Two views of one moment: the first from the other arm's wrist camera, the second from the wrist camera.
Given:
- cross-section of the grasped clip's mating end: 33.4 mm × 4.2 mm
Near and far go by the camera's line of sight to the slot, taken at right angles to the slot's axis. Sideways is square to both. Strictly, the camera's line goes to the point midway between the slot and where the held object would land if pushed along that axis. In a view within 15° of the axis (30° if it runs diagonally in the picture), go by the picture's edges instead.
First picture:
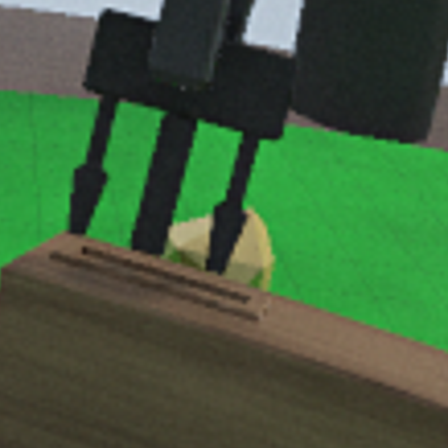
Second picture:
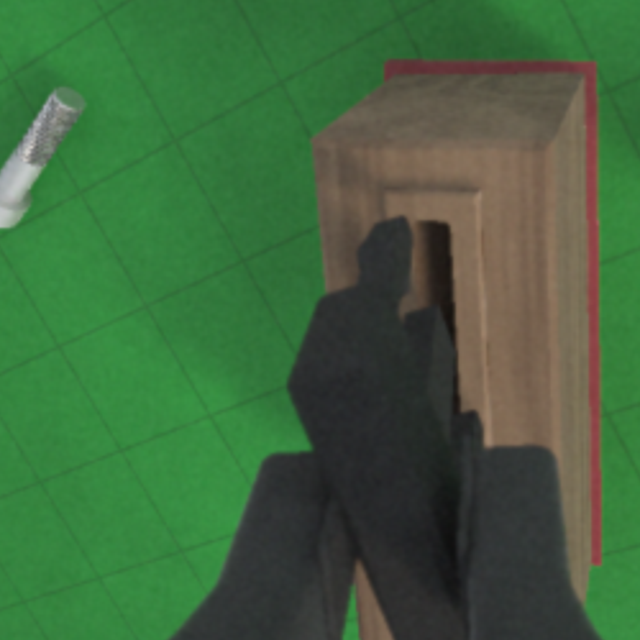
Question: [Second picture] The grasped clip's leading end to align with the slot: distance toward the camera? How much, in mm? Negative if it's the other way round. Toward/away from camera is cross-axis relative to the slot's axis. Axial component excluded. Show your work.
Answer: The second picture: leading end at (430, 330), slot at (438, 349)
The first picture: leading end at (145, 252), slot at (162, 273)
Let g be the gap along the axis, d the offset away from the second picture's camera, and s the offset to the right in the second picture
s ≈ -2.0 mm
In the second picture it looks -1.5 mm out along the axis: 0.5 g + 0.87 d + 0.01 s = -1.5
In the first picture it looks 3.2 mm out along the axis: 0.95 g - 0.21 d + 0.23 s = 3.2
Solving: g = 3.1 mm, d = -3.5 mm
Answer: -3.5

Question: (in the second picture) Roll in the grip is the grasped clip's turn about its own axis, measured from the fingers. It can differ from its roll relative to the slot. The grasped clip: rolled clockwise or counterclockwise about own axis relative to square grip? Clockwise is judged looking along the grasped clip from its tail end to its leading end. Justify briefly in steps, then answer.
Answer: Across its leading end, its midline runs from (413, 335) to (446, 326)
Square in the fingers, that would run from (412, 331) to (447, 330)
So it's rolled about 15° counterclockwise
Answer: counterclockwise

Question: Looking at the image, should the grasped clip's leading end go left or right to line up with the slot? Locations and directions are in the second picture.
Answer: right

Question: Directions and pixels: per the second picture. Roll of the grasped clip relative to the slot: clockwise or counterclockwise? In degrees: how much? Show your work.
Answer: Across its leading end, its midline runs from (413, 335) to (446, 326)
Matched to the slot, that would run from (412, 331) to (447, 330)
So it's rolled about 15° counterclockwise
Answer: counterclockwise, 15 degrees

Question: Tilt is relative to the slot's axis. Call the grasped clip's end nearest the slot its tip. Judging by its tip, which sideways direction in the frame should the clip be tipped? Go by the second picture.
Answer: Right

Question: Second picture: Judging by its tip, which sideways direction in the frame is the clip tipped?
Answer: Left
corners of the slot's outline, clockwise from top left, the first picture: (74, 251), (83, 246), (251, 297), (245, 304)
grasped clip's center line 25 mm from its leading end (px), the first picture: (179, 123)
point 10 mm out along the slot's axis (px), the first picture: (172, 223)
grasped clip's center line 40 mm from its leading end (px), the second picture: (404, 546)
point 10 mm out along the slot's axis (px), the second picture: (419, 388)
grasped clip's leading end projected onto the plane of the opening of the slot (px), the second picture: (436, 319)
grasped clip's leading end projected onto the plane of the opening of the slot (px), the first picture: (142, 267)

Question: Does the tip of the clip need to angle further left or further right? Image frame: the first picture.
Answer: Further right

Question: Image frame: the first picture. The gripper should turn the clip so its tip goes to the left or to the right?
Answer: So the tip goes to the right.

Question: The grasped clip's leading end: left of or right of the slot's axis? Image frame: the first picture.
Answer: left
